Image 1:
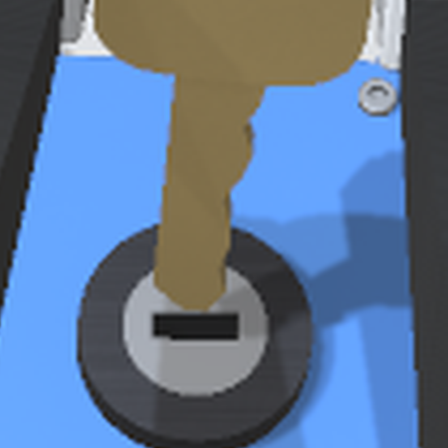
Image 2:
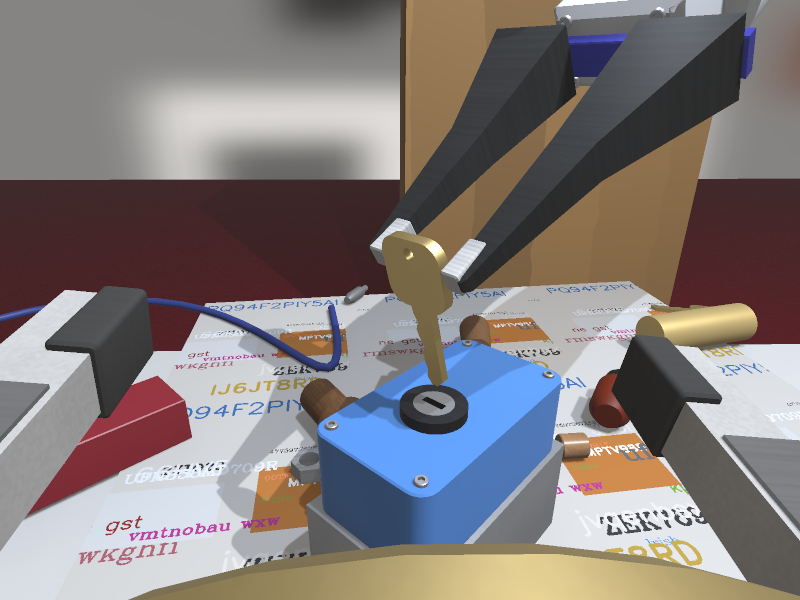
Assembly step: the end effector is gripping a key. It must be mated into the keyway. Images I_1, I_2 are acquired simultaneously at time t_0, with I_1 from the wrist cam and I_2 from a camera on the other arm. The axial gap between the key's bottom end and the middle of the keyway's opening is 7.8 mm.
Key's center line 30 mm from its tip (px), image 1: x=222, y=76
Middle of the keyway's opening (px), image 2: x=433, y=403
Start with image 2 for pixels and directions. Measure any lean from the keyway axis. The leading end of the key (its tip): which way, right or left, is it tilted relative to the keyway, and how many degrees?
Right, 9.7°
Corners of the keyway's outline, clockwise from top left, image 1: x=152, y=311, x=238, y=313, x=238, y=340, x=151, y=339
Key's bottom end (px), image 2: x=437, y=382
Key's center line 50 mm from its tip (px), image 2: x=412, y=252
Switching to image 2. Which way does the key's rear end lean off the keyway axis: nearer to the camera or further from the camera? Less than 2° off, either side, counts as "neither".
Nearer
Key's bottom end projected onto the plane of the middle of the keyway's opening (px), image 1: x=191, y=334
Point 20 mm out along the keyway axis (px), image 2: x=435, y=352
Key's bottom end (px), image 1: x=195, y=299
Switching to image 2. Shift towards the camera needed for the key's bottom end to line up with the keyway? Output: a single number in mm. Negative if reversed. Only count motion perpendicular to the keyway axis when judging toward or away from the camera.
1
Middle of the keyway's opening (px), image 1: x=195, y=326
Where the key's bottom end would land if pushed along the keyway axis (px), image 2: x=436, y=402
